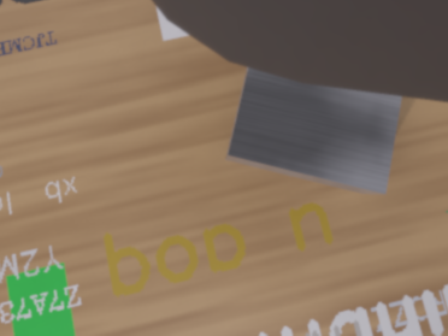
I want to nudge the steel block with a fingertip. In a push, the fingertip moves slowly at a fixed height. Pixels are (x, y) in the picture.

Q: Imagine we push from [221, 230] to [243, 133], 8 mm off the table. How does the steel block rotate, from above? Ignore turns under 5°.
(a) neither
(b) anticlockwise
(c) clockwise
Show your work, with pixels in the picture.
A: In the picture, it goes mostly up.
The center of mass is at [310, 123].
The push's line passes left of the center of mass.
Pushing up, left of the center of mass, turns it clockwise.
Answer: c
